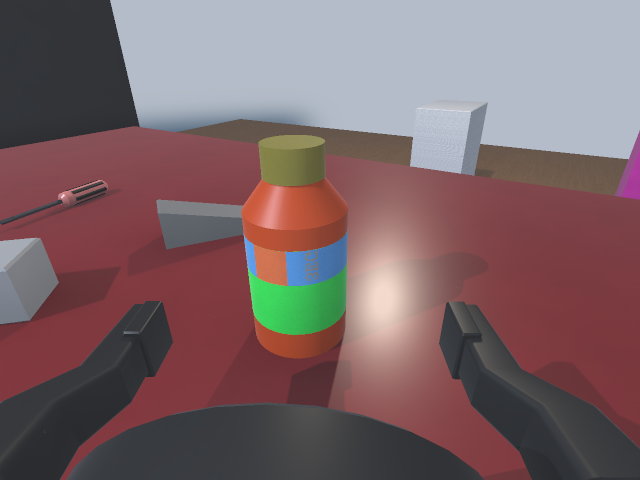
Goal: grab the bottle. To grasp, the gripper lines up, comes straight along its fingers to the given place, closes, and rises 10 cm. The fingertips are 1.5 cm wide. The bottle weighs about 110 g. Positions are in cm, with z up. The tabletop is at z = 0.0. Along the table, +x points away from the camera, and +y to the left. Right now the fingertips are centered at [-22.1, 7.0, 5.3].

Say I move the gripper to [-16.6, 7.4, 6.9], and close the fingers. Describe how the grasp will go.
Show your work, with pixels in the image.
Open fingertips: [198, 212] and [400, 212]
Their height above the table: 6.9 cm
Way in: clear.
The fingers overlap it by 1.9 cm from their tips.
Width at the pads: 4.6 cm
Once gripped, the pads press on it about 15° from head-on.
Weight: about 110 g
Center of mass: [297, 257]
The pads can hold that.
Answer: It's held firmly, and lifts cleanly.

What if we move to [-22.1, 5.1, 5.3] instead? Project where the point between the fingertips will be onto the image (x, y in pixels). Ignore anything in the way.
[362, 322]

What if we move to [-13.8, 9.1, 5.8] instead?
[269, 210]

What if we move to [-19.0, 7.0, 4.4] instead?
[307, 290]

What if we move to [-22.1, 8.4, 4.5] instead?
[262, 340]

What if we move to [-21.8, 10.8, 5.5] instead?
[190, 311]

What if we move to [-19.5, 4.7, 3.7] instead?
[362, 310]

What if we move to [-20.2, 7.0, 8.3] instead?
[303, 215]

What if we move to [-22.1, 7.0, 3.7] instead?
[305, 357]
